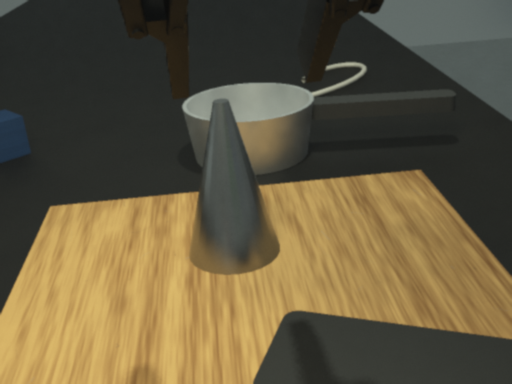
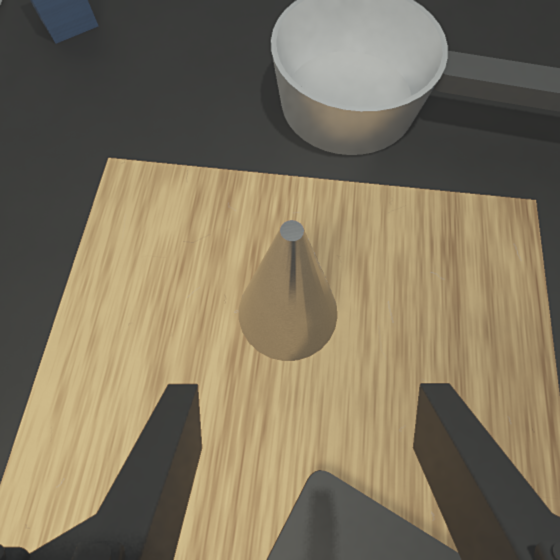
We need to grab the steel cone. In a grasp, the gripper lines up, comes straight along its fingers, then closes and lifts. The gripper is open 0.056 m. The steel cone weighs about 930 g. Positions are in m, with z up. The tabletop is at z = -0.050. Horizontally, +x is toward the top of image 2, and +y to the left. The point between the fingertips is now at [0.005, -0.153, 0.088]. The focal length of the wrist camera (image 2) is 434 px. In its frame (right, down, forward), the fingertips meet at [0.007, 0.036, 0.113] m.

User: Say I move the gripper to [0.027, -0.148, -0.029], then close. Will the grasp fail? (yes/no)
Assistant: yes

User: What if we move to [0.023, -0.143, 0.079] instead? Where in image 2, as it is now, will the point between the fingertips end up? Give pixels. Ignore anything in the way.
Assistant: [271, 353]

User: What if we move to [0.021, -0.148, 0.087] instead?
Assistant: [290, 356]
